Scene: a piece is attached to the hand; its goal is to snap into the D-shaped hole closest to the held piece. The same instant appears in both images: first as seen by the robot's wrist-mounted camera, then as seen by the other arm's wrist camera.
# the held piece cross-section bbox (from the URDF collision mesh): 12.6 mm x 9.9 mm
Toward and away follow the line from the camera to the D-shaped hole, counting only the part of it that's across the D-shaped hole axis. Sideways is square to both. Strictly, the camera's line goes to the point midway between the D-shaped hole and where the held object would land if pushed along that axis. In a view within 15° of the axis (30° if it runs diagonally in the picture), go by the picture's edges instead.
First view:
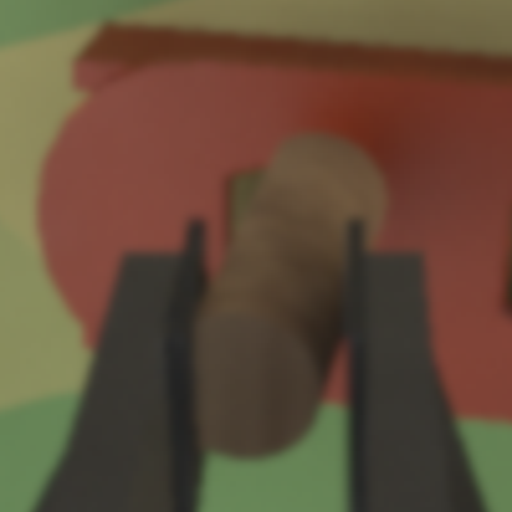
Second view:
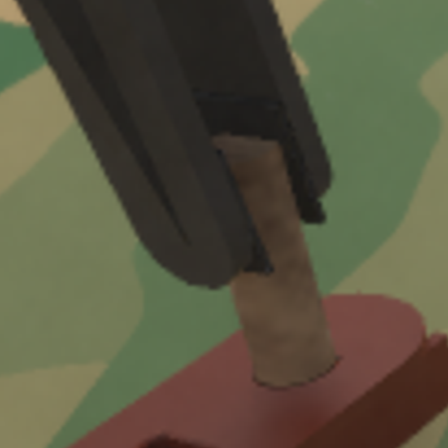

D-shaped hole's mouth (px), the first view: (268, 236)
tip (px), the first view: (318, 197)
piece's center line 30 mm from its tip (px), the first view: (257, 345)
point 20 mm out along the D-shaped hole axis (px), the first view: (225, 331)
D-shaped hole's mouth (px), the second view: (296, 363)
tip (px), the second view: (296, 363)
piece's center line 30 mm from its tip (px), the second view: (247, 190)
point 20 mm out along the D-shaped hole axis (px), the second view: (264, 254)
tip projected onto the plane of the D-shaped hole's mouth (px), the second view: (303, 388)
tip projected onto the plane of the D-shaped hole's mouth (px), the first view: (326, 178)
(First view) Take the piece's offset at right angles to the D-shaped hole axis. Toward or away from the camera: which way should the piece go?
Away from the camera
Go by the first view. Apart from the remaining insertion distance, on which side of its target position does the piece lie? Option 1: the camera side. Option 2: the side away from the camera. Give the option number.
1
